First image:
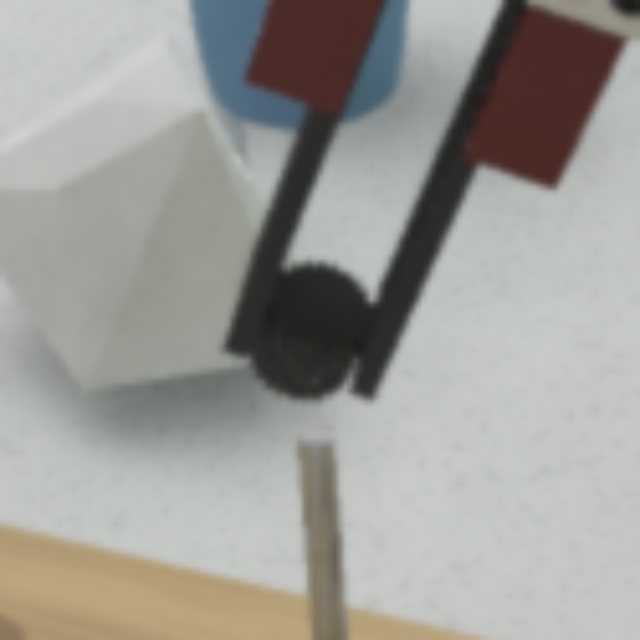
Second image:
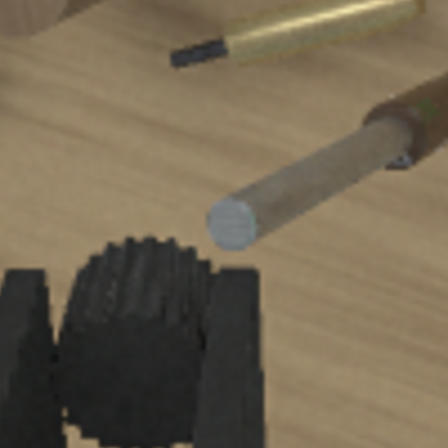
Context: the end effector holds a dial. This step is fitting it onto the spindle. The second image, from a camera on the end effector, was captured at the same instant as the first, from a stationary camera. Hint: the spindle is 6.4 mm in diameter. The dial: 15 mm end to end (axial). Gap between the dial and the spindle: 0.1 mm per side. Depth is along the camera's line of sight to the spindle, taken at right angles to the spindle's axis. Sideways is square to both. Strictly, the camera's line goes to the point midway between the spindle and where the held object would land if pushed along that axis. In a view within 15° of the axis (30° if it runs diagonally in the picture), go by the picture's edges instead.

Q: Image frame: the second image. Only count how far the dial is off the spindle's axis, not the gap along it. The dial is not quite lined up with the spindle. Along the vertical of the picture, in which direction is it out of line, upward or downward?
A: Downward

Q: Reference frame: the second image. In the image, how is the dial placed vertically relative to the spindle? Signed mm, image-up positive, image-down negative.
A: -3 mm

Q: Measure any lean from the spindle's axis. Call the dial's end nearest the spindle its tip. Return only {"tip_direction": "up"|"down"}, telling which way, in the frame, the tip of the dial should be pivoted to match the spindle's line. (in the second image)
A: {"tip_direction": "down"}

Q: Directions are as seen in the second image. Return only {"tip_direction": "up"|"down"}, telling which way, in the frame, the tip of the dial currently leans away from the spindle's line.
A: {"tip_direction": "up"}

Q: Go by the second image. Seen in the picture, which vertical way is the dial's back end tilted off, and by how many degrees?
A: Down, 23°

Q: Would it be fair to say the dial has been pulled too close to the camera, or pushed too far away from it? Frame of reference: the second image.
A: pushed

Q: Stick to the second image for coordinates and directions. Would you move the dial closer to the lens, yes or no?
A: Yes

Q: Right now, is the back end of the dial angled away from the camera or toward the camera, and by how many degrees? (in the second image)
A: Toward the camera, 9 degrees

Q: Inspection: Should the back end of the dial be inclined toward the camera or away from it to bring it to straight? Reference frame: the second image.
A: The back end should be inclined 9° away from the camera.

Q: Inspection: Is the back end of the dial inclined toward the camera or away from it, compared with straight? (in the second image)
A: The back end is inclined 9° toward the camera.
